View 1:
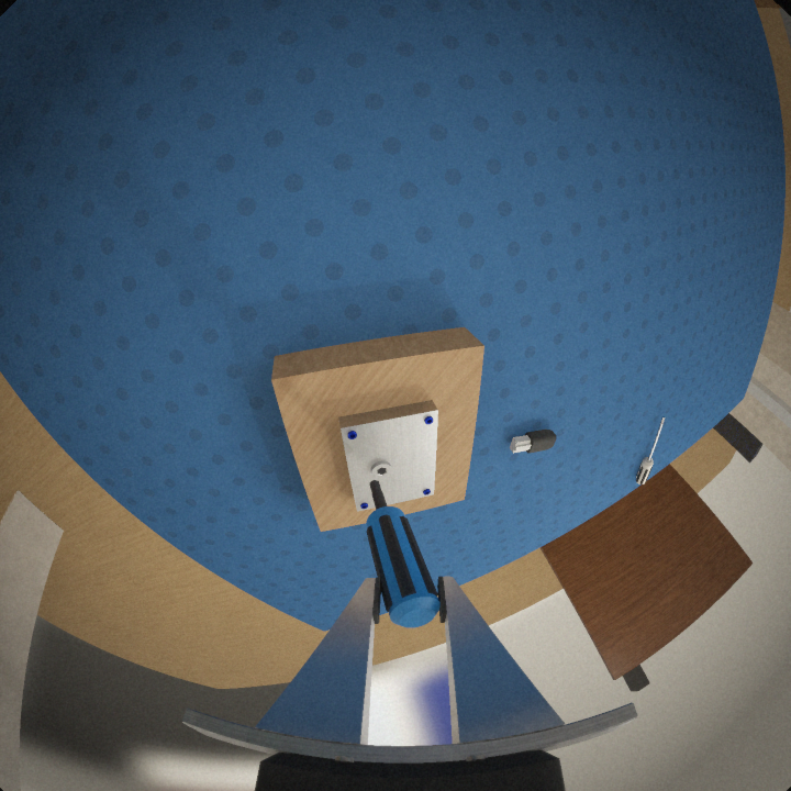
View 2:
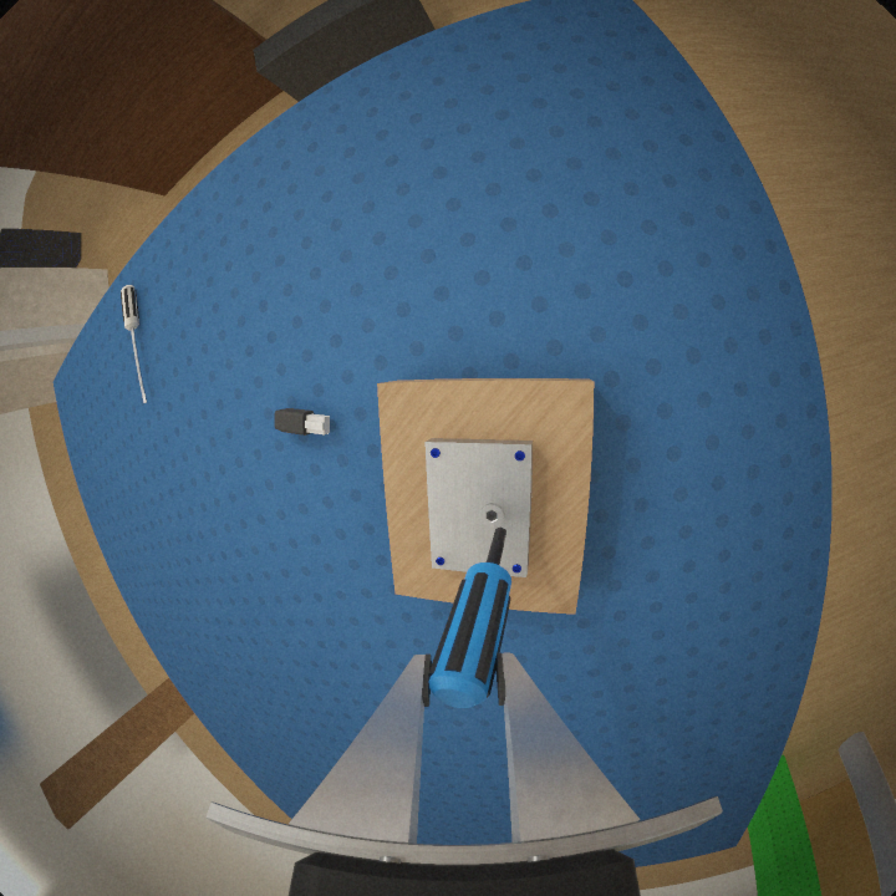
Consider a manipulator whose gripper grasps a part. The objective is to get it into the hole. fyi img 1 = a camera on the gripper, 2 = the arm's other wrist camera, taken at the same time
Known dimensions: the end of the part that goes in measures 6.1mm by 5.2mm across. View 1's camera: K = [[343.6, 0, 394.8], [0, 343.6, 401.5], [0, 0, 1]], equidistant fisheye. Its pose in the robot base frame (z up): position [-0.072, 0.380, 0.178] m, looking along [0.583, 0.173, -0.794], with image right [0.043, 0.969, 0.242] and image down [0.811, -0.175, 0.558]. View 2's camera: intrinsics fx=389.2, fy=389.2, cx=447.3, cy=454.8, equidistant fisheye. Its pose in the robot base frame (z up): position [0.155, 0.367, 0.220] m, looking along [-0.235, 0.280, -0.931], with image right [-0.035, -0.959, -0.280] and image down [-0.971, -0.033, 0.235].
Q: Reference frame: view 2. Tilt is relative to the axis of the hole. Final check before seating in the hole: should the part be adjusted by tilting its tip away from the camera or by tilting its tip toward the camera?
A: It should be adjusted by tilting its tip 12° away from the camera.
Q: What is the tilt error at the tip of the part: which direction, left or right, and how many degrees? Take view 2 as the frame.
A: Left, 5°
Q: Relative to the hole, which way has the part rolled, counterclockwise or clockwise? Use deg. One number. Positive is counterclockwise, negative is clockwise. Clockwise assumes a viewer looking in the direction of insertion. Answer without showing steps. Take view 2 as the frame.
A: 0
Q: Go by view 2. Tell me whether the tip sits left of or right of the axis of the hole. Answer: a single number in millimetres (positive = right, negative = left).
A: 7.2
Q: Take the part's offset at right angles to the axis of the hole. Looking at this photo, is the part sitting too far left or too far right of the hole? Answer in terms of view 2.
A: It's sitting too far right.
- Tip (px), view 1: [374, 483]
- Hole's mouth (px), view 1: [381, 471]
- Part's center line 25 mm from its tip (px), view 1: [382, 511]
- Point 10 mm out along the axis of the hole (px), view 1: [385, 483]
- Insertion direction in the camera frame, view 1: [-0.24, -0.56, 0.79]
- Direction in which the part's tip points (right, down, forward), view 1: [-0.22, -0.36, 0.91]
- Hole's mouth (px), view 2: [491, 516]
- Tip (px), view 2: [500, 531]
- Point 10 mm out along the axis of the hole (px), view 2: [487, 524]
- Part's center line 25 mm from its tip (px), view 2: [492, 566]
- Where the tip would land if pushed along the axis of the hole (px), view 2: [504, 522]
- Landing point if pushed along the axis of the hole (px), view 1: [370, 470]
